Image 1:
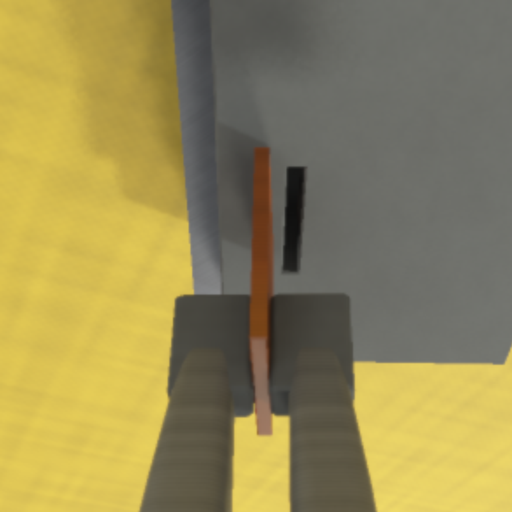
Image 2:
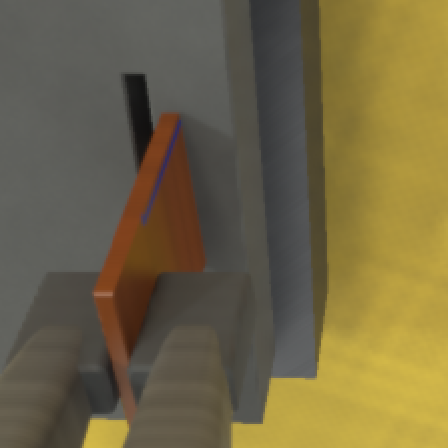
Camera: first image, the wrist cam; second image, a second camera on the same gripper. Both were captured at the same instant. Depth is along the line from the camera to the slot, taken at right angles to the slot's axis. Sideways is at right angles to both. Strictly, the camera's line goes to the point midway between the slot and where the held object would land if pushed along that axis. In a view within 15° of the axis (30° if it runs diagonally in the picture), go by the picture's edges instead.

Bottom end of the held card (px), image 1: x=264, y=204
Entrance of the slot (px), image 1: x=292, y=224
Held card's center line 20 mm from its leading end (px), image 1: x=263, y=314
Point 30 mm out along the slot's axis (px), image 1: x=294, y=395
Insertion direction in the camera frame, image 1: [0.00, -0.78, 0.62]
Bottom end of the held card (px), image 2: x=185, y=190
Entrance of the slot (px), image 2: x=147, y=158
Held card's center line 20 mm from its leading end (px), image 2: x=150, y=298
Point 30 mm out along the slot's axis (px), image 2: x=81, y=331
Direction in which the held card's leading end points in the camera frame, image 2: [0.00, -0.60, 0.80]
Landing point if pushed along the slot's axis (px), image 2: x=185, y=189
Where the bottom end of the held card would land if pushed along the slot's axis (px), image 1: x=264, y=203
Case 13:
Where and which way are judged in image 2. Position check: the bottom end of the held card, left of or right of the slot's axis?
Right
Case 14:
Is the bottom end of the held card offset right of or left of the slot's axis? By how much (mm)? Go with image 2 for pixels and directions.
5.7 mm right
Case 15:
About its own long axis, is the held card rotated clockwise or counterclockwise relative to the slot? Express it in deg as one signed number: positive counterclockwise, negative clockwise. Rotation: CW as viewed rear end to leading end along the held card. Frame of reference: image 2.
3
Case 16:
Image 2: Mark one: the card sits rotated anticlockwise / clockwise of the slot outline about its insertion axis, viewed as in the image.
anticlockwise
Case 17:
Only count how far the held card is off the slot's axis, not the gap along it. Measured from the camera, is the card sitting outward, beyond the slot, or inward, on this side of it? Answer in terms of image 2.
Outward
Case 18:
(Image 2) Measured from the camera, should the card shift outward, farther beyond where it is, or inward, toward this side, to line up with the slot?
Inward
